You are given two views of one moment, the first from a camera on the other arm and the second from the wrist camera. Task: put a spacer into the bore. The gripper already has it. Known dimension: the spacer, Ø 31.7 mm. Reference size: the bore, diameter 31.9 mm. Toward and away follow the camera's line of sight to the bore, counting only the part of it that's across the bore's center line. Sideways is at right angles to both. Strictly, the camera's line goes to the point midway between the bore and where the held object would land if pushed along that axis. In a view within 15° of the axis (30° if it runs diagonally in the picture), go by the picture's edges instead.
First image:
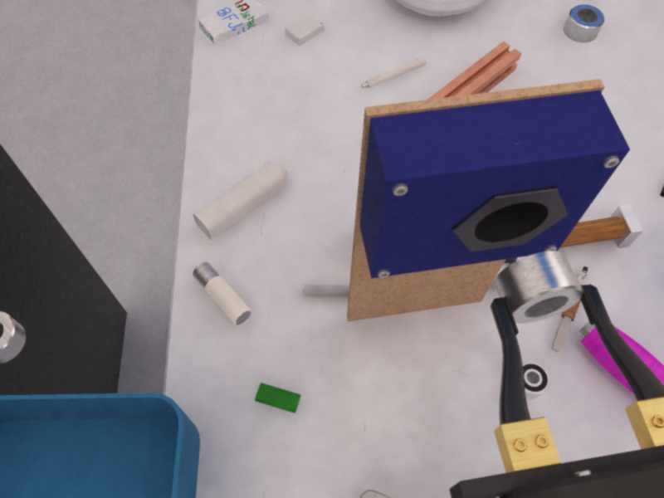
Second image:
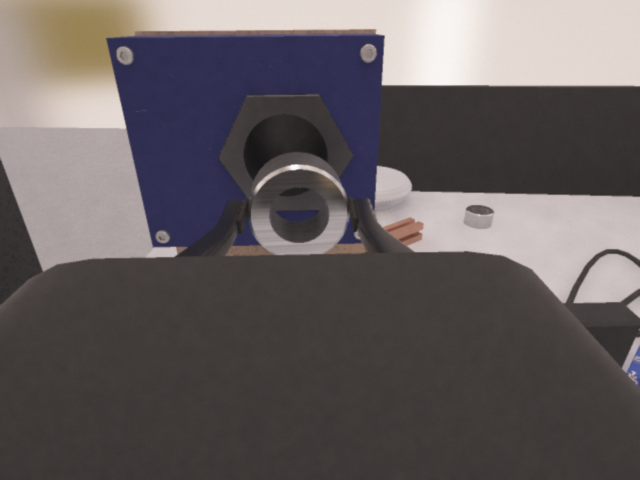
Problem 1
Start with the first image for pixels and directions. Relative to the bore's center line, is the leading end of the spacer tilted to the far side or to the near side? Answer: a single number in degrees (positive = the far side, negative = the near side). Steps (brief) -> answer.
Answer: Leading end at (529, 271)
10 mm back along its center line: (539, 291)
If it were straight, that would be at (537, 292)
The difference has a component of 0.1 px to the near side
At about 0.81 px/mm, that's 0.1 / 0.81 = 0.1 mm
Its tail end leans asin(0.1 / 10) = 1° that way, so its leading end points to the far side
Answer: 1
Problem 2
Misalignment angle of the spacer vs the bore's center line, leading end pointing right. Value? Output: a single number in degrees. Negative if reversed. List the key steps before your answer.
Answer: Leading end at (529, 271)
10 mm back along its center line: (539, 291)
If it were straight, that would be at (537, 292)
The difference has a component of 1.9 px right
At about 2.5 px/mm, that's 1.9 / 2.5 = 0.8 mm
Its tail end leans asin(0.8 / 10) = 5° that way, so its leading end points left
Answer: -5
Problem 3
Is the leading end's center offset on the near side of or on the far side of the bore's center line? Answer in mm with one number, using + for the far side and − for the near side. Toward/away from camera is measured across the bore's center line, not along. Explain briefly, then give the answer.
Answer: The first image: leading end at (529, 271), bore at (510, 223)
The second image: leading end at (297, 197), bore at (285, 157)
Let g be the gap along the axis, d the offset away from the first image's camera, and s the offset to the right in the first image
s ≈ 0.5 mm
In the first image it looks 22.1 mm out along the axis: 0.9 g + 0.45 d = 22.1
In the second image it looks 12.8 mm out along the axis: 0.29 g + 0.77 d - 0.57 s = 12.8
Solving: g = 19.8 mm, d = 9.5 mm
Answer: 9.5
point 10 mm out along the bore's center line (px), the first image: (518, 243)
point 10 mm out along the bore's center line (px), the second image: (284, 165)
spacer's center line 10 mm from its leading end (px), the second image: (298, 207)
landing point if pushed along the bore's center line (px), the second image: (298, 178)
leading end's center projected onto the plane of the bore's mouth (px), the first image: (515, 231)
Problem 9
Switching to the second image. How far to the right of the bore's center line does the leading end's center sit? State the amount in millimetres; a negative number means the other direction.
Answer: 5.6
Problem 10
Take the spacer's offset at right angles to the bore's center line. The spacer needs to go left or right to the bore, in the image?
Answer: Left
